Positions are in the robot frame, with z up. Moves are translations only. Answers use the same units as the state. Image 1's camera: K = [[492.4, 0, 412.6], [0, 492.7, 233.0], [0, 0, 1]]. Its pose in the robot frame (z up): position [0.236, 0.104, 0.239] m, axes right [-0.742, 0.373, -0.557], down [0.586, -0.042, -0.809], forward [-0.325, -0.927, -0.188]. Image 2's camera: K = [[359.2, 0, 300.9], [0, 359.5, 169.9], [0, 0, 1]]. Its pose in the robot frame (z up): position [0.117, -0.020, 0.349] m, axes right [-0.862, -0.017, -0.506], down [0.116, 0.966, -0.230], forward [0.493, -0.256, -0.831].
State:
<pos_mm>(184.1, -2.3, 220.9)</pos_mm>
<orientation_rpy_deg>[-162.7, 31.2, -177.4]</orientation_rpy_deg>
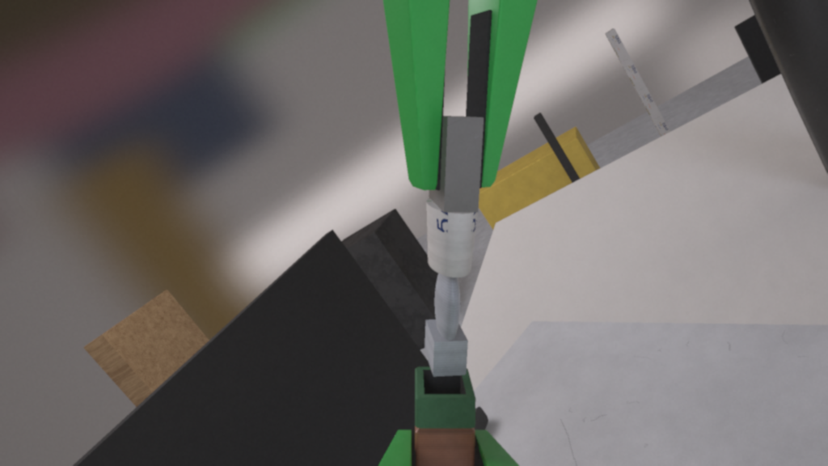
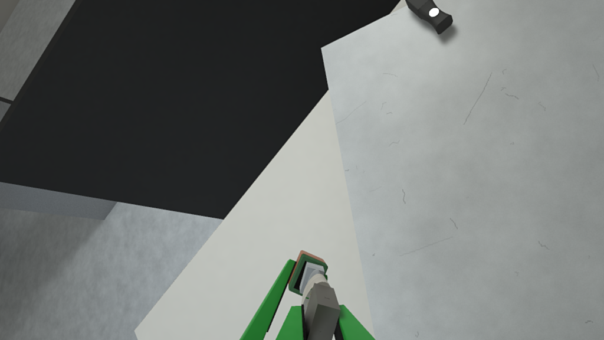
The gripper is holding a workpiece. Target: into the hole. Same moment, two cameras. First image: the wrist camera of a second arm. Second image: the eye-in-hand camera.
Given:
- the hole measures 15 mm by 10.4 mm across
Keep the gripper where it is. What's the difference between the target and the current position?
(0.0, 0.0, 0.0)
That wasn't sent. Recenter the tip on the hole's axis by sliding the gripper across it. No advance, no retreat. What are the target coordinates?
(185.2, -0.5, 221.3)
